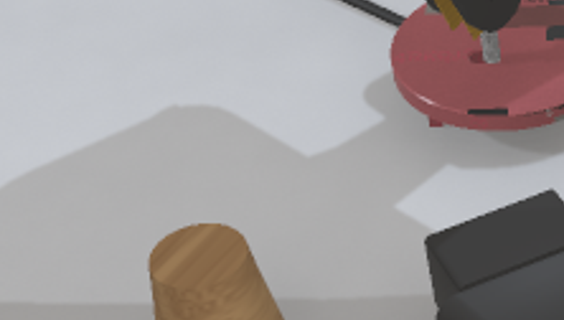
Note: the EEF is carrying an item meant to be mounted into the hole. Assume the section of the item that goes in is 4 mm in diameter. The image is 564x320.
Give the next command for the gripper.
Swing the item's top 4° to the near side, pivoting on its tip. Shift the item 3 mm left and 2 mm to the far side. Then push it straight in.
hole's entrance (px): (480, 55)
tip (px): (492, 59)

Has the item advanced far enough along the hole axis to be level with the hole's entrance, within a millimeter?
yes
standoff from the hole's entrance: 0 mm
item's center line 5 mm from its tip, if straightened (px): (490, 41)
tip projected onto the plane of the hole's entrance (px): (492, 60)
